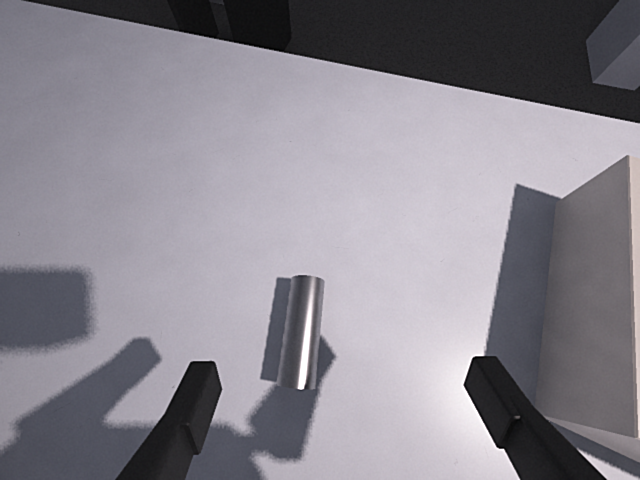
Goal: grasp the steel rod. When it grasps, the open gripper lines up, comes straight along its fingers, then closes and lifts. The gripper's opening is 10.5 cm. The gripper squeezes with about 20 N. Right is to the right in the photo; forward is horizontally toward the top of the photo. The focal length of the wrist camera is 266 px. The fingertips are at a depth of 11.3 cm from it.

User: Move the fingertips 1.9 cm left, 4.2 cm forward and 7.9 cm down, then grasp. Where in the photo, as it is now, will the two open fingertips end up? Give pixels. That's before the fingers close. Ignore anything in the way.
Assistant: [238, 308] and [376, 306]

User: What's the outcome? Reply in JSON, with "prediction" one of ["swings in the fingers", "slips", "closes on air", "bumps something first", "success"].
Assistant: {"prediction": "success"}

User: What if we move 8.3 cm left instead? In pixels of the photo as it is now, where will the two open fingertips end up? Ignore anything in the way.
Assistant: [22, 375] and [271, 371]

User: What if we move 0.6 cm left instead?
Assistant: [204, 375] and [451, 371]

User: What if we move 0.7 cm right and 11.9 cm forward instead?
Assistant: [261, 156] and [433, 154]

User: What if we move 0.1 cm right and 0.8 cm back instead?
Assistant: [218, 397] and [473, 392]

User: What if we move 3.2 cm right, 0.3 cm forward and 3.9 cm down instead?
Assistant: [301, 366] and [488, 363]

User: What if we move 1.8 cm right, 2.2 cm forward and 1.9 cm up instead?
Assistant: [257, 315] and [523, 311]

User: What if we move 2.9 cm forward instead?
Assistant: [229, 306] and [452, 303]

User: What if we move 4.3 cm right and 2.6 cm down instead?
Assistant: [321, 373] and [525, 369]
